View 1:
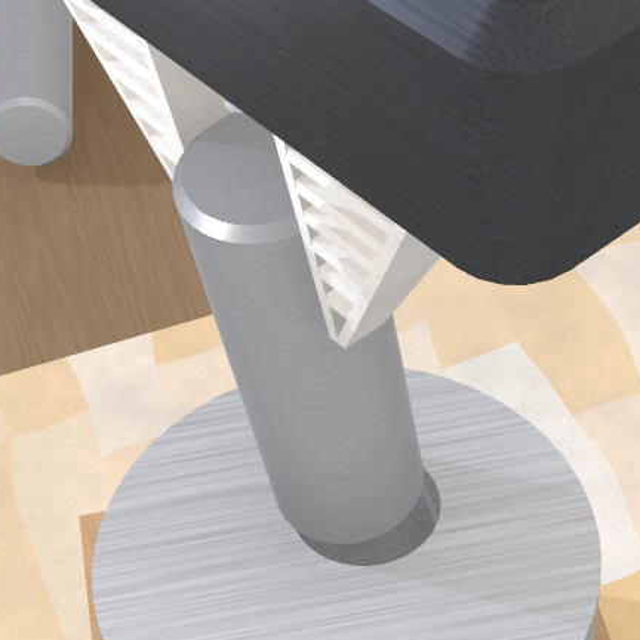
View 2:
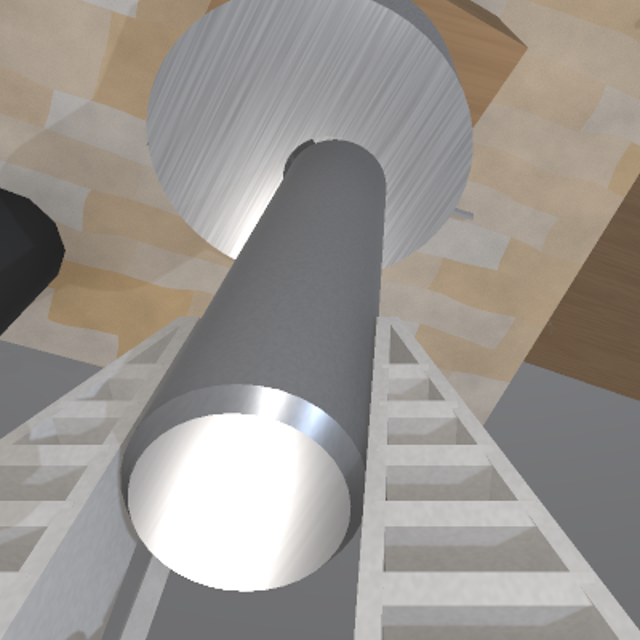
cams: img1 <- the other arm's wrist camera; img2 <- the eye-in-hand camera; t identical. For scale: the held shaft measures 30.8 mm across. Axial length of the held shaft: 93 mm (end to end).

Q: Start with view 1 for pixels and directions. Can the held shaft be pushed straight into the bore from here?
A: No. Swing the held shaft's rear end 6° right and 4° away from the camera, pivoting on its leading end. Shift the held shaft 2.9 mm right and 1.2 mm toward the camera. Then slide it straight in.
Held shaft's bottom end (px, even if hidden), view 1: [349, 484]
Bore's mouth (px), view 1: [365, 505]
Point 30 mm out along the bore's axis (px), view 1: [359, 409]
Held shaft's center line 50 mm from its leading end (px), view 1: [309, 332]
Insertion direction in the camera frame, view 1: [0.06, 0.64, 0.76]
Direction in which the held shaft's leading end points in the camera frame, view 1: [0.16, 0.57, 0.80]
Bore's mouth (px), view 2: [331, 179]
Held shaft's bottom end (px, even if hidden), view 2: [337, 184]
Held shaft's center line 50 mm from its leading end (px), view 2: [307, 284]
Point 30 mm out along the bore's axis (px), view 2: [315, 238]
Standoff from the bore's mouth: 5.5 mm
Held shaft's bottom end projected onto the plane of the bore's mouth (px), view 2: [339, 175]
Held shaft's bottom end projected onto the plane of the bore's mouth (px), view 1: [351, 501]
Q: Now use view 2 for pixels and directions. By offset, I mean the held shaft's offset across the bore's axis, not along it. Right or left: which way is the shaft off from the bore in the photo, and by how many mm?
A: Right, 2.3 mm
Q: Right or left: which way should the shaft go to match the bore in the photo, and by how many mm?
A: Left, 2.3 mm
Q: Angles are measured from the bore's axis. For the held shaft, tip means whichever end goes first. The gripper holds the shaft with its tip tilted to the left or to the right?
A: The tip is tilted to the right.
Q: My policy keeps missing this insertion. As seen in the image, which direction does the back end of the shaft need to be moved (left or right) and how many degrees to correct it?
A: Right, 2 degrees
